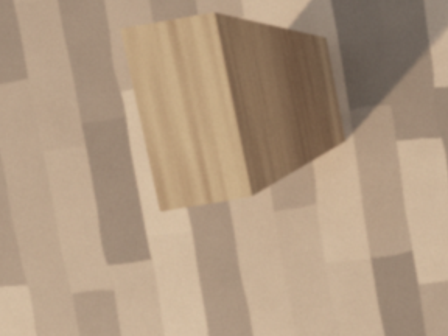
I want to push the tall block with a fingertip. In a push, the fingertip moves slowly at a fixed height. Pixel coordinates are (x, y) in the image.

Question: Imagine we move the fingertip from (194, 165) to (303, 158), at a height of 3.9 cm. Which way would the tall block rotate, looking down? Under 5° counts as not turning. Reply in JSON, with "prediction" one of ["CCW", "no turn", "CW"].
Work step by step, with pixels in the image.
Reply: In the image, it goes mostly right.
The center of mass is at (265, 101). Projected to the push's height, it's at (283, 98).
The push's line passes below the center of mass.
Pushing right, below the center of mass, turns it counterclockwise.
Answer: {"prediction": "CCW"}
